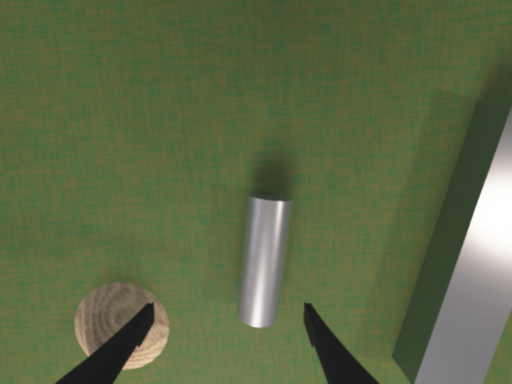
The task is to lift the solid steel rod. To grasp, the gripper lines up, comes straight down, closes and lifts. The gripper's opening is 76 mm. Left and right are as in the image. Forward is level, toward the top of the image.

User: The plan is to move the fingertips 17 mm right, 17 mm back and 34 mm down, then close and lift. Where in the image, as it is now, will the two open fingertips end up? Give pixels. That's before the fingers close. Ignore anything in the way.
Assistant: [201, 306] and [319, 306]

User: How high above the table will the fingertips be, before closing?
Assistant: 23 mm

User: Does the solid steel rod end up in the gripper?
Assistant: No.

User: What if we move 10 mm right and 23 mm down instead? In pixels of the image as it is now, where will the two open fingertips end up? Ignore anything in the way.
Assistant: [184, 290] and [312, 290]

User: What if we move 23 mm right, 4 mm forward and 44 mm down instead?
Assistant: [211, 268] and [325, 268]

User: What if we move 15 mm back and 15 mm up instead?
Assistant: [144, 360] and [309, 359]

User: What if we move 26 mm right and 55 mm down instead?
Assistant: [217, 268] and [324, 268]

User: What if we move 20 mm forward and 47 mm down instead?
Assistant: [177, 244] and [291, 244]

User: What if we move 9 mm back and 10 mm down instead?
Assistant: [161, 315] and [299, 315]
